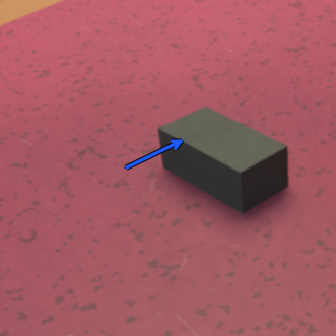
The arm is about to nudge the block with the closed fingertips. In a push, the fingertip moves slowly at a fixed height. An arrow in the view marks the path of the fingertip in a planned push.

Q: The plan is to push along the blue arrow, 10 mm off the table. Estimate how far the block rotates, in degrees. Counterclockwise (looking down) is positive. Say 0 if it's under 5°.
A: -19
